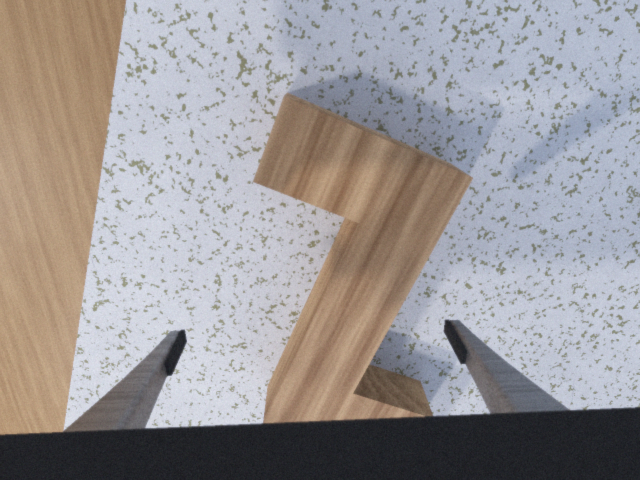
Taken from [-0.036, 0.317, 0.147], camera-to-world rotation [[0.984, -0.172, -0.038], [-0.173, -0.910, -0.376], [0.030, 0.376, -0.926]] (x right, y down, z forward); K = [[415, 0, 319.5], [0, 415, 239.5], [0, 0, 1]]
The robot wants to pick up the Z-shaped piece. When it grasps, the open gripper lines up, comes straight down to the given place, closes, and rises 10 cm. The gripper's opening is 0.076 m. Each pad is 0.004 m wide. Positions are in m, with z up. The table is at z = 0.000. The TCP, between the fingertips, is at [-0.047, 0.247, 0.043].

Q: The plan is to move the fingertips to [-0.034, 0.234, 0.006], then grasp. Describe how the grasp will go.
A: It's held firmly, and lifts cleanly.
